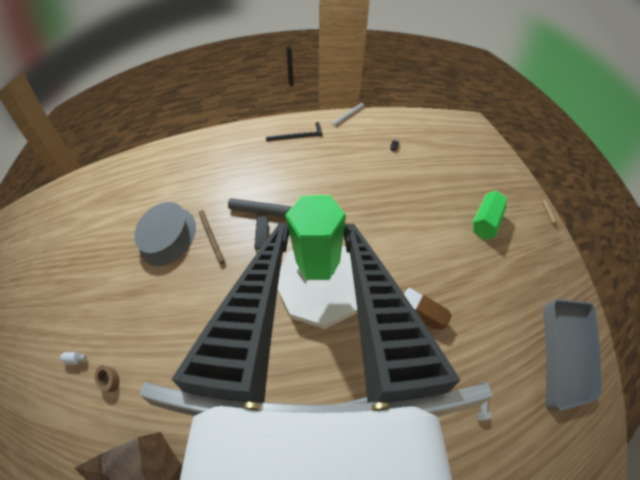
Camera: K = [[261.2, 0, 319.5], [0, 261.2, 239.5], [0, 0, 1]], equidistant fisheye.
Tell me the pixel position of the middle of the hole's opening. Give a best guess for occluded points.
(316, 270)
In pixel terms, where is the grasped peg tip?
(318, 263)
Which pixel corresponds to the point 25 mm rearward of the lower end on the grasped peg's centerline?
(317, 247)
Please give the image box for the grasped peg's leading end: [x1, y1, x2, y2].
[298, 247, 337, 279]
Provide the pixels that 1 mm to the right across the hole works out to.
1.1
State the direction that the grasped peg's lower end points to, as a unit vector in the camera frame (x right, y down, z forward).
[0.01, 0.51, 0.86]
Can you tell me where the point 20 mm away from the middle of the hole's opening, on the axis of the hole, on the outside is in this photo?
(316, 260)
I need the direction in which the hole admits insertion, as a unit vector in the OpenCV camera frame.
[-0.01, 0.51, 0.86]
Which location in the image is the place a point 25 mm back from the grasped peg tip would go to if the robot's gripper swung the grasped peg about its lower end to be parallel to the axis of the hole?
(318, 246)
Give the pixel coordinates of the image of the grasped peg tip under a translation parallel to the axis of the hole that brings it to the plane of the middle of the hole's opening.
(317, 280)
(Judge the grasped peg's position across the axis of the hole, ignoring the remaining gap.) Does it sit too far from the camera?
No.
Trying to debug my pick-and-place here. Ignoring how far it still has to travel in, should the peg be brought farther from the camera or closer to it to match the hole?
Farther
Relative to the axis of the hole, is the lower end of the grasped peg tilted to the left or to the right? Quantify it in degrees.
1 deg right
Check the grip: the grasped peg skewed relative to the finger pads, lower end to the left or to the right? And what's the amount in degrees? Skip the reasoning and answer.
2 deg right
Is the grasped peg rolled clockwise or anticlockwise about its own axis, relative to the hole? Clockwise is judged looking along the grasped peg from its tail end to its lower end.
Clockwise
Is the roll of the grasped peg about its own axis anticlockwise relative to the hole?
No
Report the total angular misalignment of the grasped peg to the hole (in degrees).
1
